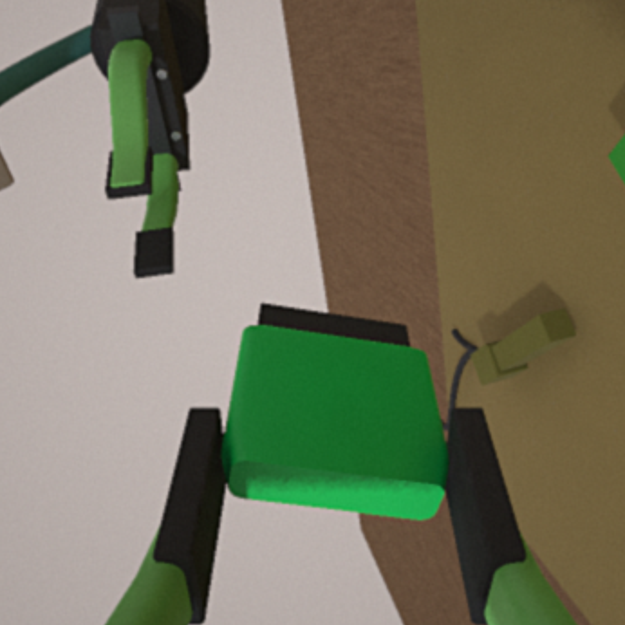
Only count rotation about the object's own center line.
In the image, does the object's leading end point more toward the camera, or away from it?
Away

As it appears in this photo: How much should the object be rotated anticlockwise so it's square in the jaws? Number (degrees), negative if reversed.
11

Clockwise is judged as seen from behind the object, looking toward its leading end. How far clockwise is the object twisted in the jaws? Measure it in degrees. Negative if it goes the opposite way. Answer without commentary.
11
